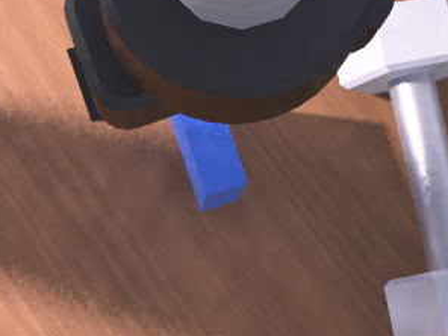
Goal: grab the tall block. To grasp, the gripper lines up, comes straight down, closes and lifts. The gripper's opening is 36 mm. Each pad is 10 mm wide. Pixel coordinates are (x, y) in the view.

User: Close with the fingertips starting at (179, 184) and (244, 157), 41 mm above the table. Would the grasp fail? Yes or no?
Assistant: No
